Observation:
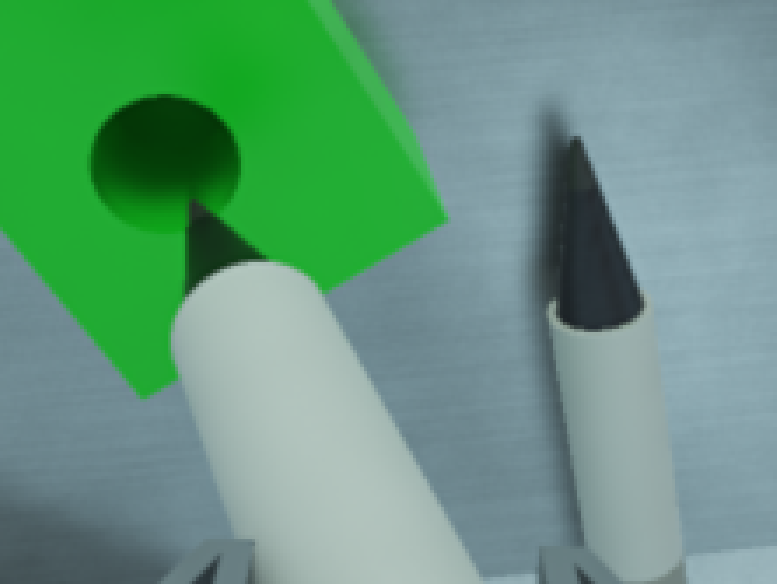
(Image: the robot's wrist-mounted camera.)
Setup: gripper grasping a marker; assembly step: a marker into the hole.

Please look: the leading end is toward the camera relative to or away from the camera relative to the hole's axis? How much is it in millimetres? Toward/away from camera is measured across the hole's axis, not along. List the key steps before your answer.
Leading end at [194, 206], hole at [165, 166]
Gap along the axis ≈ 10.0 mm
Pushed straight in, it lands at [194, 175]
Its miss has a component of 8.0 px away from the camera
Scale that way ≈ 6.85 px/mm
Offset = 8.0 / 6.85 = 1.2 mm
=> 1.2 mm away
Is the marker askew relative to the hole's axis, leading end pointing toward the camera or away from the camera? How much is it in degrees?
2° toward
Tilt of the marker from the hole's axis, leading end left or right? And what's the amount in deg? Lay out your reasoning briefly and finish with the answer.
Leading end at [194, 206]
50 mm back along its center line: [296, 434]
If it were straight, that would be at [190, 426]
The difference has a component of 107.7 px right
At about 10.57 px/mm, that's 107.7 / 10.57 = 10.2 mm
Its rear end leans asin(10.2 / 50) = 12° that way, so its leading end points left
=> 12° left
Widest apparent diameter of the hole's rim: 152 px
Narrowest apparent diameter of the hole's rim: 138 px
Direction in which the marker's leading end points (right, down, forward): [-0.29, -0.45, 0.85]
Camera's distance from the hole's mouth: 17.8 cm
